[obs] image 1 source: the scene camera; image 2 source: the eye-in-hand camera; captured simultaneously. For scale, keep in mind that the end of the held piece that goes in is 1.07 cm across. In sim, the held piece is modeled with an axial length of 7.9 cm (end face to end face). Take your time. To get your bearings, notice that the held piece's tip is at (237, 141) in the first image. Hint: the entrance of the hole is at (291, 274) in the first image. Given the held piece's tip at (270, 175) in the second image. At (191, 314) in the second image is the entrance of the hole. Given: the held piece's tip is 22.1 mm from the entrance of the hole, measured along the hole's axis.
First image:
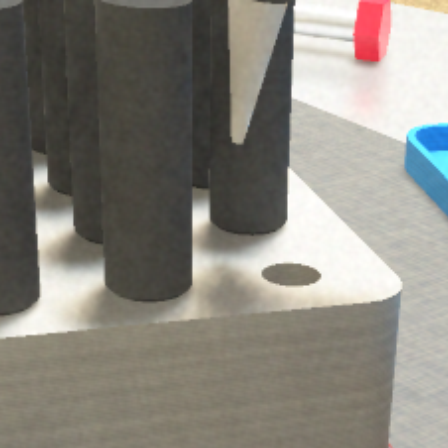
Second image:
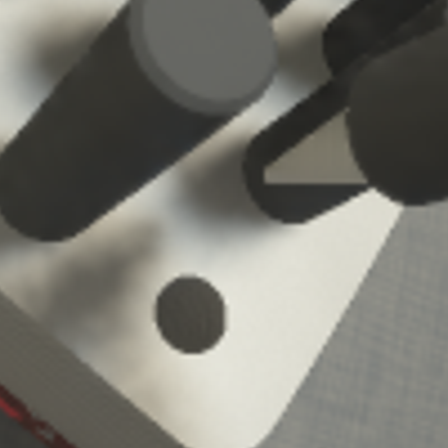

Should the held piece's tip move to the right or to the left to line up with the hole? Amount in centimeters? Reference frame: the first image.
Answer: 1.06 cm right
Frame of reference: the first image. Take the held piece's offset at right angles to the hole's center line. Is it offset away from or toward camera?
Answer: Away
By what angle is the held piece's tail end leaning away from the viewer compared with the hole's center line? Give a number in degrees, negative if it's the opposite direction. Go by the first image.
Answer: -5
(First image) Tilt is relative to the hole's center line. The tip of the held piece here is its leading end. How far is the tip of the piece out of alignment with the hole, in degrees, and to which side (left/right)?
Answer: 7 degrees, left
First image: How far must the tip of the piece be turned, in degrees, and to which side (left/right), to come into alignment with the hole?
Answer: 7 degrees, right
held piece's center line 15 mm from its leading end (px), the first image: (248, 61)
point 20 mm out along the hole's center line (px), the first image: (295, 170)
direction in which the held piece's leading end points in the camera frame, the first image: [-0.20, 0.80, 0.56]
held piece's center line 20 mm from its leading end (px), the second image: (361, 144)
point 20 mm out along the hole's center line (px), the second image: (261, 285)
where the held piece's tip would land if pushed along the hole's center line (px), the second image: (194, 221)
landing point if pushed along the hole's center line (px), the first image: (235, 255)
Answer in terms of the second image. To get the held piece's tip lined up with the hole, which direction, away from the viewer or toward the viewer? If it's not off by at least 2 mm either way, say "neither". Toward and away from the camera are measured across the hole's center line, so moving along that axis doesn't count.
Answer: toward
